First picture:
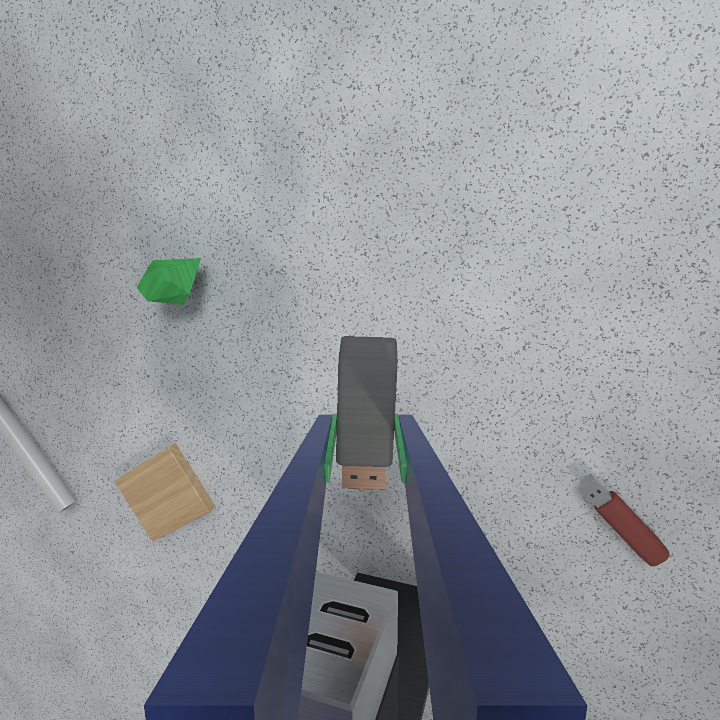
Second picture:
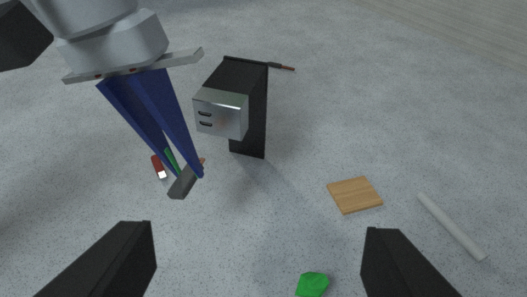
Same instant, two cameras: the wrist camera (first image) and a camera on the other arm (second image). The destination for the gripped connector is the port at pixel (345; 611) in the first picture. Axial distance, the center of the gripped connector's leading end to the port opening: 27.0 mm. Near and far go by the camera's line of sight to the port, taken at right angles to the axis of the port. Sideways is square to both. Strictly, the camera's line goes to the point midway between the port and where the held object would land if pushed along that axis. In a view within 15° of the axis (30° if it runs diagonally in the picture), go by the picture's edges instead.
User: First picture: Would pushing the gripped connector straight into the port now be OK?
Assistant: Not yet. Swing the gripped connector's tail end 2° left, pivoting on its tip. Twist it 19° clockwise, as seen from its tail end. Shift the gripped connector 5.7 mm left and 23.7 mm closer to the camera. Then push it straight in.
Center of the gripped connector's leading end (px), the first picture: [363, 486]
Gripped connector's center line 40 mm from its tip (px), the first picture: [367, 368]
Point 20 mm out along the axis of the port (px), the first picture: [344, 551]
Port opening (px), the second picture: [206, 124]
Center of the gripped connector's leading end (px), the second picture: [199, 159]
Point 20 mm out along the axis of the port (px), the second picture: [197, 136]
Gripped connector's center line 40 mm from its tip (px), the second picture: [180, 188]
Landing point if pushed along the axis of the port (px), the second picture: [210, 142]
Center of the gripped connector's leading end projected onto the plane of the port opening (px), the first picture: [363, 558]
